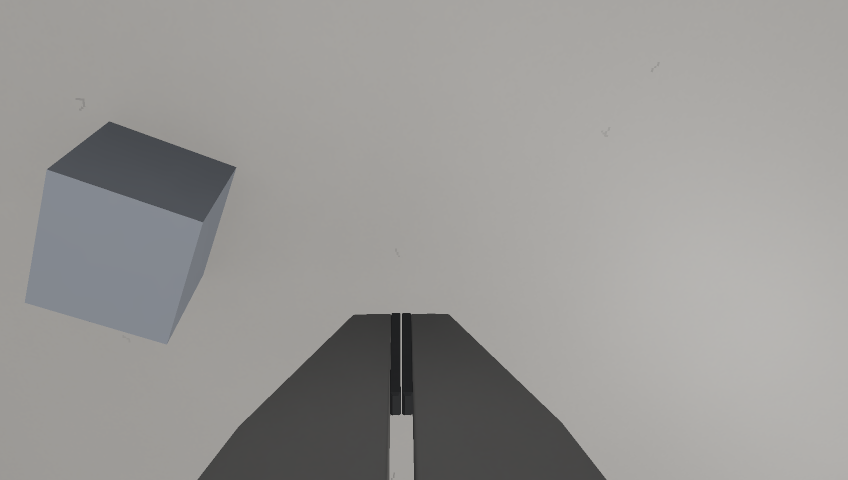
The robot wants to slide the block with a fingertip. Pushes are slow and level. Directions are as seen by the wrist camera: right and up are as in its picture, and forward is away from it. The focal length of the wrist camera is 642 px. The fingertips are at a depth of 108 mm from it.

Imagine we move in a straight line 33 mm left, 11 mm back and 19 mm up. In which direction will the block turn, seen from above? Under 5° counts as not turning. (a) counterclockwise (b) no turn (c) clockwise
a
